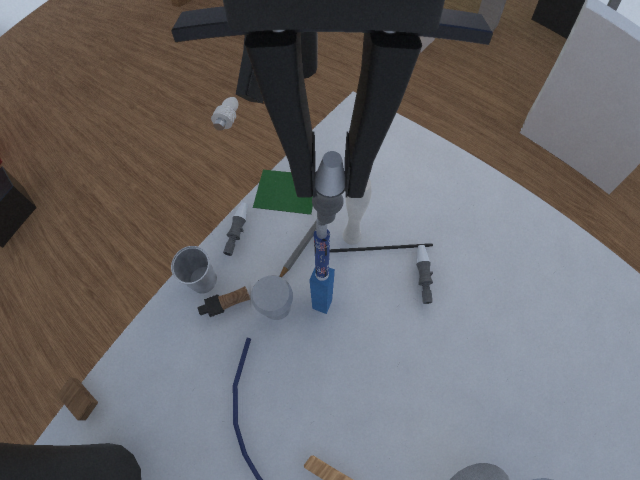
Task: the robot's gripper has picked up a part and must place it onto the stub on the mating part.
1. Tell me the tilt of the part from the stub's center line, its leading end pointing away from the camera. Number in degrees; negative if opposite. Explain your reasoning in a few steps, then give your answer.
If it were straight, the part would be seen about 29° from end-on
It's seen about 20° from end-on
Its back end leans 29 - 20 = 9° toward the camera, so its leading end points away from the camera
Final answer: 9
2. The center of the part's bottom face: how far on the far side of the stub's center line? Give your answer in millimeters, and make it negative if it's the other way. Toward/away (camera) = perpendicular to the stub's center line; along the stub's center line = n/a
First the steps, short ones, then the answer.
Leading end at (326, 215), stub at (321, 220)
Gap along the axis ≈ 6.8 mm
Pushed straight on, it lands at (326, 220)
Its miss has a component of 0.6 px away from the camera
Scale that way ≈ 1.29 px/mm
Offset = 0.6 / 1.29 = 0.5 mm
Final answer: 0.5
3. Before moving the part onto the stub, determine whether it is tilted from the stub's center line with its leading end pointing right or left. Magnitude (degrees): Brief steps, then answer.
Leading end at (326, 215)
50 mm back along its center line: (329, 183)
If it were straight, that would be at (326, 170)
The difference has a component of 3.0 px right
At about 1.85 px/mm, that's 3.0 / 1.85 = 1.6 mm
Its back end leans asin(1.6 / 50) = 2° that way, so its leading end points left
Final answer: left, 2°
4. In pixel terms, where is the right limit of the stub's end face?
(327, 220)
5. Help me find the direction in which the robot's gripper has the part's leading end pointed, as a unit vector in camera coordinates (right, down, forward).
[-0.01, 0.30, 0.95]
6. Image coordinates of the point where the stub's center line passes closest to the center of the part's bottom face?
(321, 215)
